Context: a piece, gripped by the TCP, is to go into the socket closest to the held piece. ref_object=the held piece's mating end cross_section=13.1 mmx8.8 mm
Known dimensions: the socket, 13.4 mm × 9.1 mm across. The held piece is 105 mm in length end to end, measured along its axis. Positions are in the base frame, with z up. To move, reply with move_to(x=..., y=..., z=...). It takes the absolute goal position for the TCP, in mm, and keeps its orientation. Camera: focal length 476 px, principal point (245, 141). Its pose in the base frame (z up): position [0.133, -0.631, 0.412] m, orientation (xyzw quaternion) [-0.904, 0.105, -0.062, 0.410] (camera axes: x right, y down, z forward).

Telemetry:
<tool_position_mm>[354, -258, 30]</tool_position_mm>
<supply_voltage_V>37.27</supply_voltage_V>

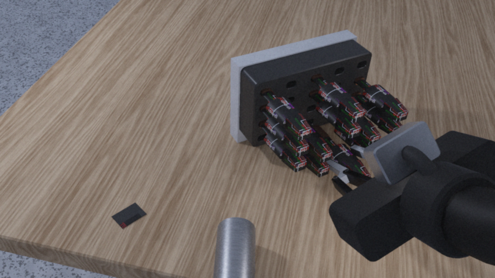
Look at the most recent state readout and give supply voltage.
37.27 V
